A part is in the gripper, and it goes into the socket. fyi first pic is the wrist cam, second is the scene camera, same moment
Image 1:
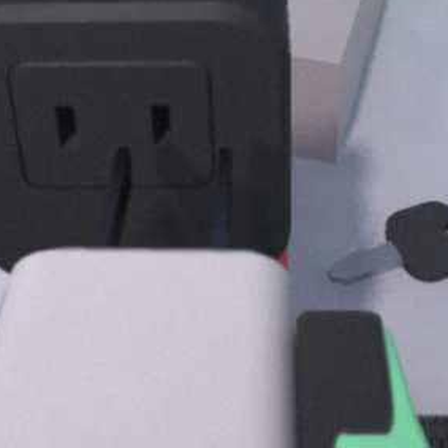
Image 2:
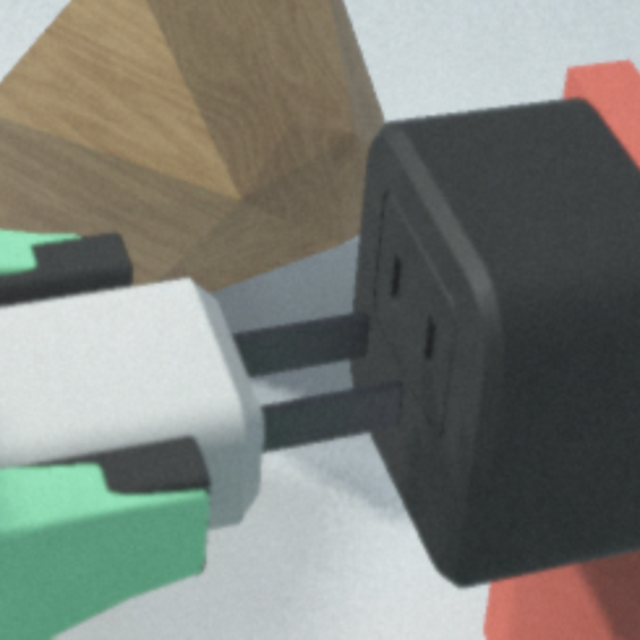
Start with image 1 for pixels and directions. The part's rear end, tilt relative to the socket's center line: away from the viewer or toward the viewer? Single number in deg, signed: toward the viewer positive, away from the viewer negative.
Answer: -1
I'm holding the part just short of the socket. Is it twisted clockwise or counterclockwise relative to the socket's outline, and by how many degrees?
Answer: Clockwise, 2 degrees.
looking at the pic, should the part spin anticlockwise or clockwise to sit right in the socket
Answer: anticlockwise
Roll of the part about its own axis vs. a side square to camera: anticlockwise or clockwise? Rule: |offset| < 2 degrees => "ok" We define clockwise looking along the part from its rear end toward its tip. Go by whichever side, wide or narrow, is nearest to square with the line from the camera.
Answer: anticlockwise
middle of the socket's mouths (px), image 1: [114, 127]
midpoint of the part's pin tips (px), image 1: [175, 164]
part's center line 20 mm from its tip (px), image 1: [155, 306]
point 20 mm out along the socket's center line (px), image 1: [82, 249]
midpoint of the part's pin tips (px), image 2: [383, 368]
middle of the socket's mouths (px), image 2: [412, 312]
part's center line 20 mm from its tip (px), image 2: [223, 397]
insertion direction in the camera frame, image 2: [0.92, -0.10, 0.38]
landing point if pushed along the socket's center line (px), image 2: [437, 358]
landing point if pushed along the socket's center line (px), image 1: [181, 127]
